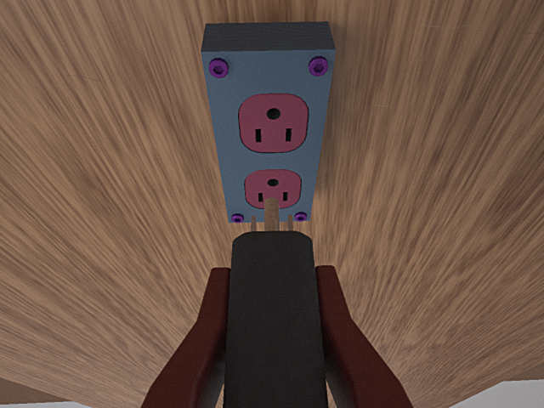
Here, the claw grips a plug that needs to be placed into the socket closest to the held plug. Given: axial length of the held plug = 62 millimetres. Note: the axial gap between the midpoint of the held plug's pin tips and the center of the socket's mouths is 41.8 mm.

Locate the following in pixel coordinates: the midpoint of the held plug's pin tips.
(271, 211)
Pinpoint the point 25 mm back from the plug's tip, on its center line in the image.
(273, 279)
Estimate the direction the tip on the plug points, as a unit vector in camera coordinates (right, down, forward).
[-0.01, -0.81, 0.59]
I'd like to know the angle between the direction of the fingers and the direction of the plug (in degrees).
11
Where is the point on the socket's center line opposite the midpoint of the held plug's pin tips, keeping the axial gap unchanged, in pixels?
(277, 206)
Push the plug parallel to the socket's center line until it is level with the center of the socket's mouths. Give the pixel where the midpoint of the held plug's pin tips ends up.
(268, 130)
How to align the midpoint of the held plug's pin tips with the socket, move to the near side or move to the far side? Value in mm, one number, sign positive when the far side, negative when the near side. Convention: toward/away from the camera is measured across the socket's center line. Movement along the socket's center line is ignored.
-2.2
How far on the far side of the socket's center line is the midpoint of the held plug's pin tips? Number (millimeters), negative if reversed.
2.2
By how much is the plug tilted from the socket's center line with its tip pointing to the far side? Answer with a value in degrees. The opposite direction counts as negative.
-1
